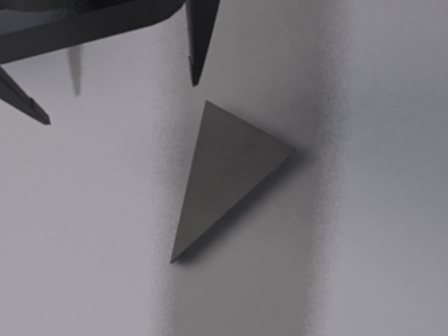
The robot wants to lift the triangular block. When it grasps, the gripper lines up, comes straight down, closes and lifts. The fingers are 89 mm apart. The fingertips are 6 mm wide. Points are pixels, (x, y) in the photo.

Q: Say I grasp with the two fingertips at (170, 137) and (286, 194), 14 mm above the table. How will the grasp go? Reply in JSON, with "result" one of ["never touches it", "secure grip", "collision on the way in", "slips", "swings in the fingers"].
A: {"result": "secure grip"}
